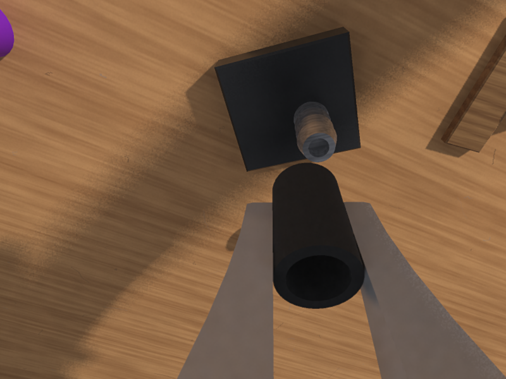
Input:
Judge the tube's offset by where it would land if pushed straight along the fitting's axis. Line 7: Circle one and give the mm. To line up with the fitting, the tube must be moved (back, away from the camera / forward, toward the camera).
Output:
Forward, toward the camera, 4.2 mm

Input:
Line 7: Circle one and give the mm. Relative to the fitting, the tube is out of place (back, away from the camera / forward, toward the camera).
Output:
Back, away from the camera, 4.2 mm

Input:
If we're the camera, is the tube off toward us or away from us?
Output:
away from us

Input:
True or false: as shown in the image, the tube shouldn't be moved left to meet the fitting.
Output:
True

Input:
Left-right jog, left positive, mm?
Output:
-6.9 mm

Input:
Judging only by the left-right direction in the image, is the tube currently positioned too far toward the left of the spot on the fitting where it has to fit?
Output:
Yes
